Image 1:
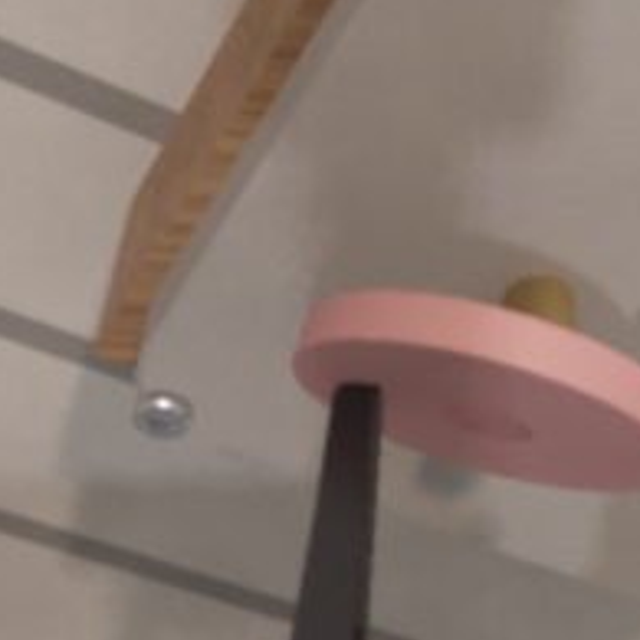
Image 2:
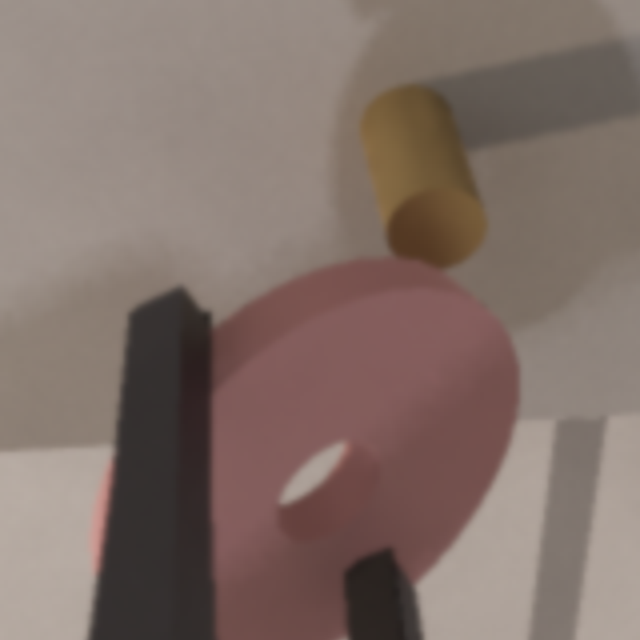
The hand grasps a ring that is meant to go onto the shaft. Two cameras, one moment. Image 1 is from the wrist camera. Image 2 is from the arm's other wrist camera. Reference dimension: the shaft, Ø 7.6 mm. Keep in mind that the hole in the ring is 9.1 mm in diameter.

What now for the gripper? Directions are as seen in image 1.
Tilt the ring's back end 15.7 degrees right and 23.0 degrees towards the camera, pivoting on its leading end. Shift the ring 4.4 mm right and 16.2 mm away from the camera. Then guide it straight on.
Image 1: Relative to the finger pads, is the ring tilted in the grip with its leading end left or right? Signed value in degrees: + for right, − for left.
+15.1
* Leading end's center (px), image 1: [495, 374]
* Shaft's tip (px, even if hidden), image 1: [543, 404]
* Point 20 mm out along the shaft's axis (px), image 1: [549, 574]
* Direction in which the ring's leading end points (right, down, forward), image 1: [0.26, -0.88, 0.40]
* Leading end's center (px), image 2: [296, 455]
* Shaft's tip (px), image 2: [436, 230]
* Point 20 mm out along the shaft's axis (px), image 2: [487, 407]
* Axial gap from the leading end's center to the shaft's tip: 10.3 mm
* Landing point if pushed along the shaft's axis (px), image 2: [281, 365]
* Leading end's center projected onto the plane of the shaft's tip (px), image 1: [494, 291]
